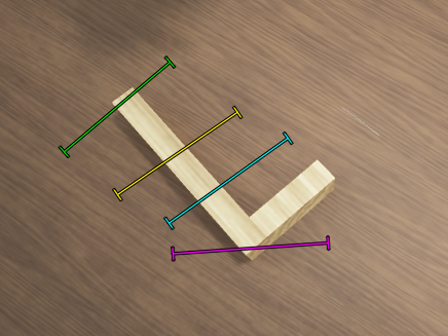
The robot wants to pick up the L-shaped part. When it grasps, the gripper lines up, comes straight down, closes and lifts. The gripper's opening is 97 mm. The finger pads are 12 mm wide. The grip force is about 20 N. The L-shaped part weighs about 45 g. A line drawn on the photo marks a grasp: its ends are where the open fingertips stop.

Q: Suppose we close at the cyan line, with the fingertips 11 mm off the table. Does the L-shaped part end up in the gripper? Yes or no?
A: Yes
